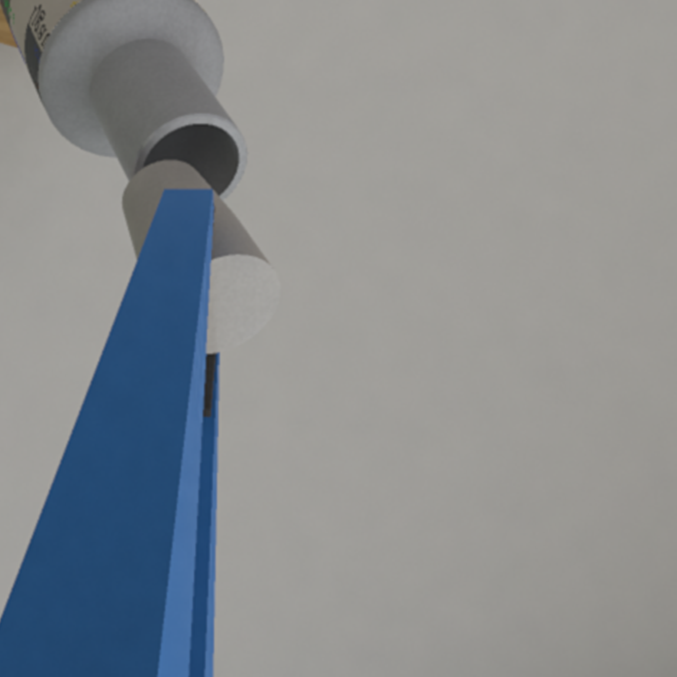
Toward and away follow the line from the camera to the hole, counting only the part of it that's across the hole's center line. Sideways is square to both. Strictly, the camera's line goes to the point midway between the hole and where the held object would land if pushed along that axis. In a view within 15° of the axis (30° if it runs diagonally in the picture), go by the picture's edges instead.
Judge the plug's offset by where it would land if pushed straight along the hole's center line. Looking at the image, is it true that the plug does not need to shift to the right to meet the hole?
No
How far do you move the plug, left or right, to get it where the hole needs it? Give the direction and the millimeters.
7.2 mm right
